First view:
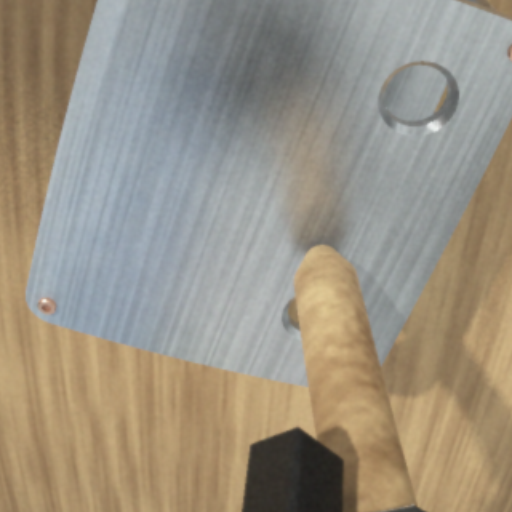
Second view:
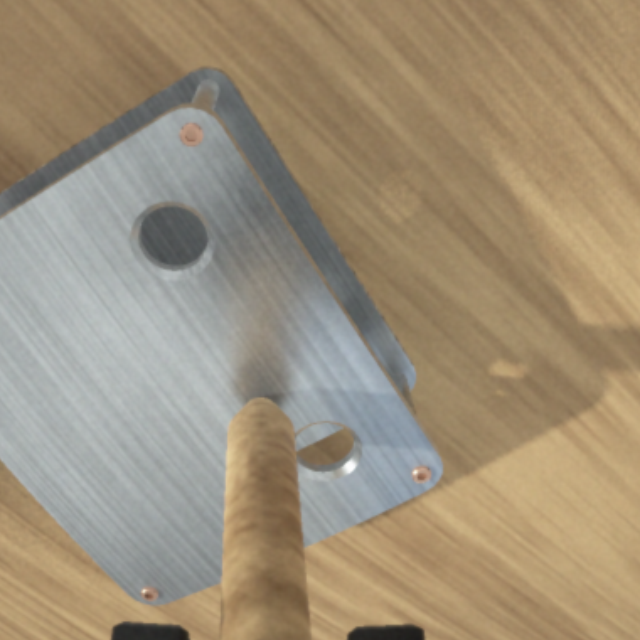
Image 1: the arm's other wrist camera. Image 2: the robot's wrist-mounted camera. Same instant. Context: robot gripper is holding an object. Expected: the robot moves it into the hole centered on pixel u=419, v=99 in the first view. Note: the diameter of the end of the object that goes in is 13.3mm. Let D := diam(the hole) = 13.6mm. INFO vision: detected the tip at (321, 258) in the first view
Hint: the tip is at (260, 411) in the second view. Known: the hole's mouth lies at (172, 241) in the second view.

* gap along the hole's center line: 1 mm
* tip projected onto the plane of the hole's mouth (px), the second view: (260, 408)

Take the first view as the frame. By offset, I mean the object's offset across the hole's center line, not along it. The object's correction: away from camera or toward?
Toward the camera.

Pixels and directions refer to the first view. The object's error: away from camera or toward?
Away from the camera.
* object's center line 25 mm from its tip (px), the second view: (262, 484)

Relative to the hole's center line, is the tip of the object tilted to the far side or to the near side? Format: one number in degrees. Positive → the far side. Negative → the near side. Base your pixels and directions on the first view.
-1

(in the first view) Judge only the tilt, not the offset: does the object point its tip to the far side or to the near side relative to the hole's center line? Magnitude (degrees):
1° to the near side

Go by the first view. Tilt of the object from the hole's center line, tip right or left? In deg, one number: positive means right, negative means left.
-1
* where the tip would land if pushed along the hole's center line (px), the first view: (320, 254)

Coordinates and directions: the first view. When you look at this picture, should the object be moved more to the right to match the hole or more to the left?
right

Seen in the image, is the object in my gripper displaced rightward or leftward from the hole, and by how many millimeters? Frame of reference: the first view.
Leftward, 28 mm
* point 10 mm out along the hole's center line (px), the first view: (429, 121)
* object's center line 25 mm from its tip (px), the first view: (336, 335)
